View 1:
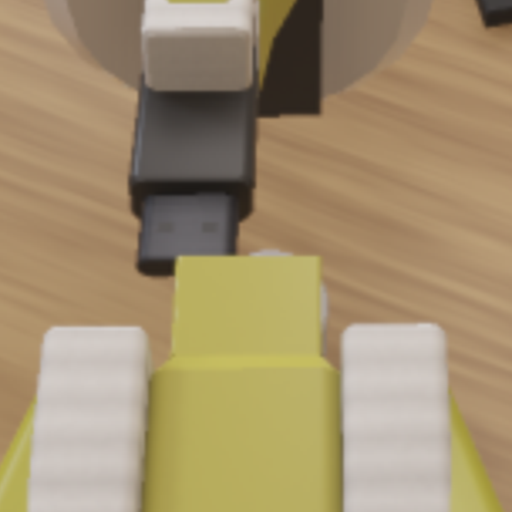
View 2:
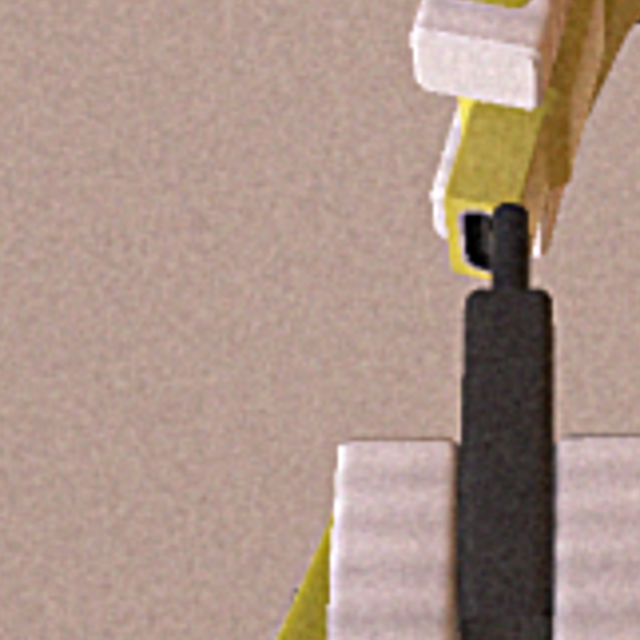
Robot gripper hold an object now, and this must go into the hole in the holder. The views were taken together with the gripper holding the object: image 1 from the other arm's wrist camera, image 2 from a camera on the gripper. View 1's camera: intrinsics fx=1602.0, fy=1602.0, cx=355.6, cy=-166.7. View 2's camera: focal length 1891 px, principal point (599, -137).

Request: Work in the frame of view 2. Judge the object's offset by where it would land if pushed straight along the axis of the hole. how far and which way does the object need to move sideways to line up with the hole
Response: 2 mm left

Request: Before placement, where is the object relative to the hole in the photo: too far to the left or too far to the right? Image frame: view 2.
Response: It's too far to the right.

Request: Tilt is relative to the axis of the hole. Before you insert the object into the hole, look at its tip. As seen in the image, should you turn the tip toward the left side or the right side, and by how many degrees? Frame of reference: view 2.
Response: The right side, 13 degrees

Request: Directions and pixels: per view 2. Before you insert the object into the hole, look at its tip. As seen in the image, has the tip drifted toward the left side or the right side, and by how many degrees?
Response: The left side, 13 degrees

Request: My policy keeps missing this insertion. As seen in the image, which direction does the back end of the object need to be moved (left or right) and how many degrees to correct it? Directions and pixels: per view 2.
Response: Left, 13 degrees

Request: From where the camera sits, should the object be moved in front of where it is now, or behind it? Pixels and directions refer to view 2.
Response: behind

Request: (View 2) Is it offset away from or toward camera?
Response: Toward
